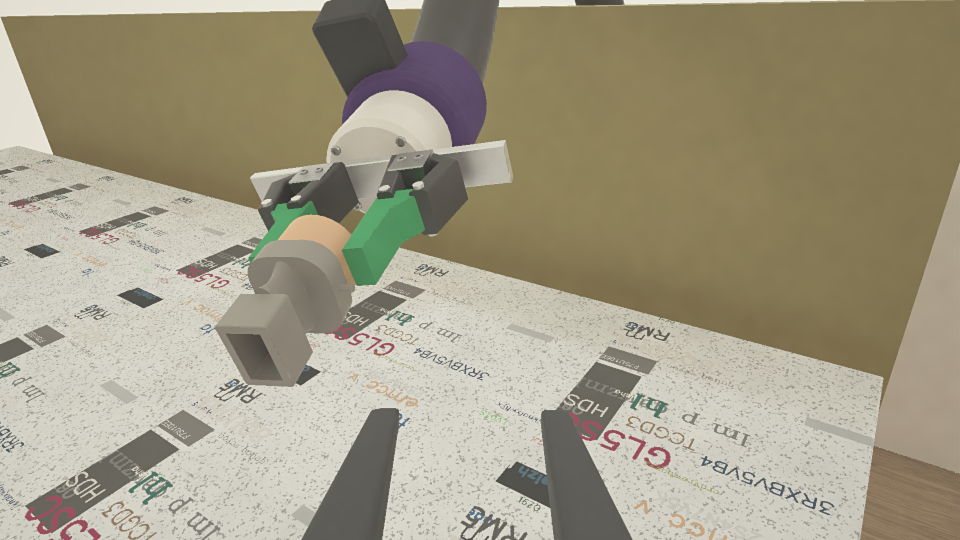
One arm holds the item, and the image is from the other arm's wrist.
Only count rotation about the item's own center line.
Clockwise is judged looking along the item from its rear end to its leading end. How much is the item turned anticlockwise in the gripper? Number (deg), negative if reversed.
4

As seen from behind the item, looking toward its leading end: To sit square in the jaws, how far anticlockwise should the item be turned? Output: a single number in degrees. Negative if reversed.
-4
